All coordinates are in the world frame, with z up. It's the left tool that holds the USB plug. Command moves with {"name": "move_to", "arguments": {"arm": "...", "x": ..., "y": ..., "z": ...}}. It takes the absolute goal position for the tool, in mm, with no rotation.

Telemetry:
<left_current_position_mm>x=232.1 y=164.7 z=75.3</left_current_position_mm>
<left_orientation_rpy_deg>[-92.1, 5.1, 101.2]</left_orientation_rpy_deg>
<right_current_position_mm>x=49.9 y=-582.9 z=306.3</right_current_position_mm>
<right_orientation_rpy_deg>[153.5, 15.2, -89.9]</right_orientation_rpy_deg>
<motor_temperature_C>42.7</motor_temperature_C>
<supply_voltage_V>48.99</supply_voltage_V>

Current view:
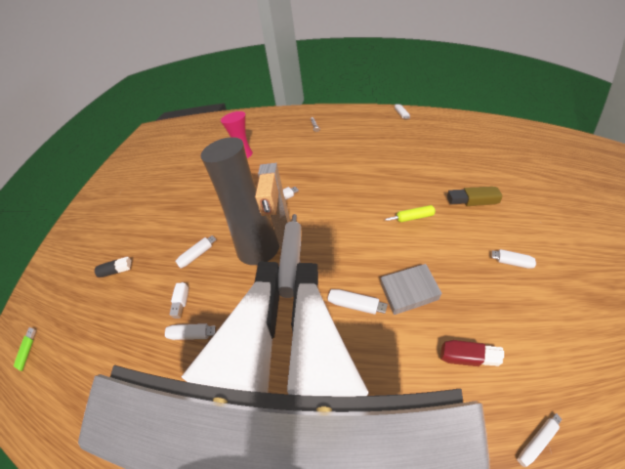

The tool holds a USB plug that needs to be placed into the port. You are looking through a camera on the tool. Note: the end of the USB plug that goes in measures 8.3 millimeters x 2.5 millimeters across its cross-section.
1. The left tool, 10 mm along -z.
{"name": "move_to", "arguments": {"arm": "left", "x": 232.1, "y": 164.7, "z": 65.3}}
